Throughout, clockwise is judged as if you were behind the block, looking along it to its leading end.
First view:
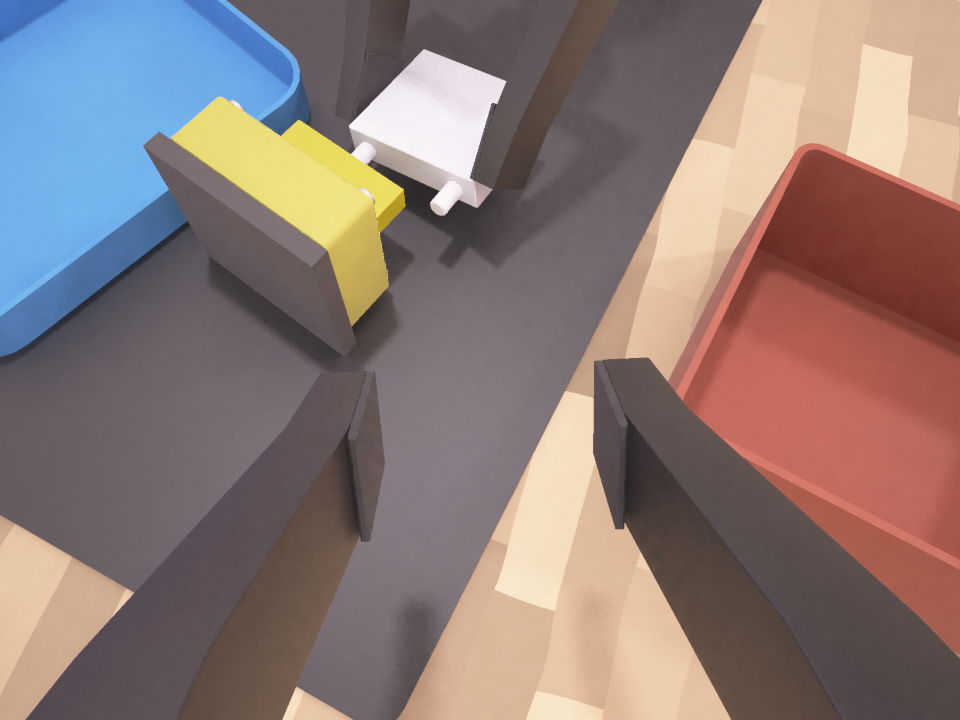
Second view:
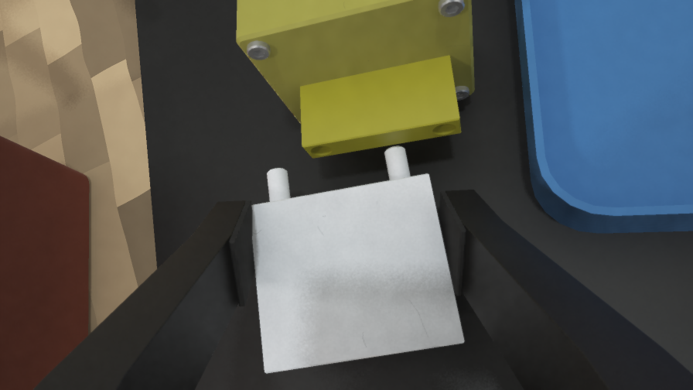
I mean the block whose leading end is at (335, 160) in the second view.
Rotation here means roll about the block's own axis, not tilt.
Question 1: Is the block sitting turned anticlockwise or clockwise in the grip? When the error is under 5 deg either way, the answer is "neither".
Anticlockwise
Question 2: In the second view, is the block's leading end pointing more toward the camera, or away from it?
Away
